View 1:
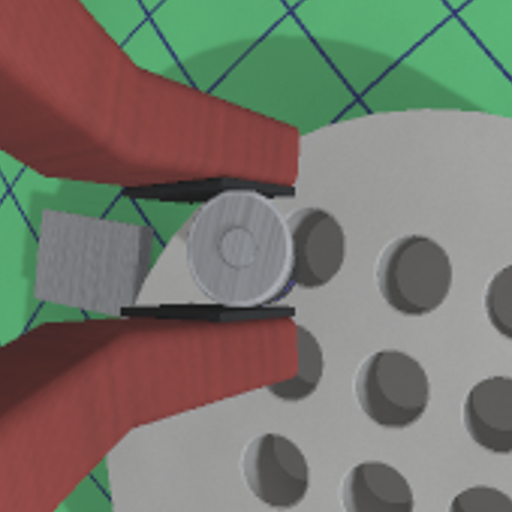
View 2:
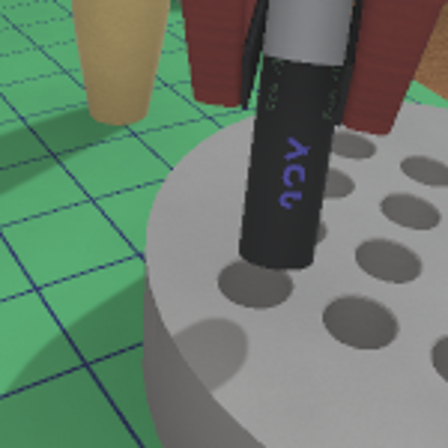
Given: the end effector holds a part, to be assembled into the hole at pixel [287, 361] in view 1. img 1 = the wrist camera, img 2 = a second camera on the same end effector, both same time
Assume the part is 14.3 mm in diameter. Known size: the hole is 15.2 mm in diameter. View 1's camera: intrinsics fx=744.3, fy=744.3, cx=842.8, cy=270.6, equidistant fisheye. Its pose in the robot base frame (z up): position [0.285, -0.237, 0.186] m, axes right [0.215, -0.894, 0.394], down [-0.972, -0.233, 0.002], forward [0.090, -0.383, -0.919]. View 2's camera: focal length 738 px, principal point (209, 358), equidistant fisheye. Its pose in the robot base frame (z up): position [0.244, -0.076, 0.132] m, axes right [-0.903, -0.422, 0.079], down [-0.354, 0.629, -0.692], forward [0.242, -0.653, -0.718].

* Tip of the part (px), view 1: (264, 264)
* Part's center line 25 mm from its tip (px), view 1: (253, 258)
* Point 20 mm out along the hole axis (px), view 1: (252, 374)
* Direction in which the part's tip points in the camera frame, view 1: [-0.65, 0.03, 0.76]
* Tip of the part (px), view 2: (275, 257)
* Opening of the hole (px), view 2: (360, 320)
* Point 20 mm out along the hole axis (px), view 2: (383, 241)
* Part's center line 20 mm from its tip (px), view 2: (290, 155)
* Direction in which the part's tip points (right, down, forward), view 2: [-0.10, 0.87, 0.47]
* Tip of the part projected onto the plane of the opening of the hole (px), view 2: (267, 302)
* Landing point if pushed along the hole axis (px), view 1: (283, 265)
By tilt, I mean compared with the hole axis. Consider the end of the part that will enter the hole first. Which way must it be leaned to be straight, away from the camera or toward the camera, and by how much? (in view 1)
Toward the camera, 17°
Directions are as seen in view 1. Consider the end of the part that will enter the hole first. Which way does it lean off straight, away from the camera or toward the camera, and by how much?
Away from the camera, 17°
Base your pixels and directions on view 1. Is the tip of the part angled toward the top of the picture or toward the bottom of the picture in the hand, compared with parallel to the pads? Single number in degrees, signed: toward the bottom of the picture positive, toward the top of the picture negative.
+2
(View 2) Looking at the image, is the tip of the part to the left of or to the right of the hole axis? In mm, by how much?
19 mm left
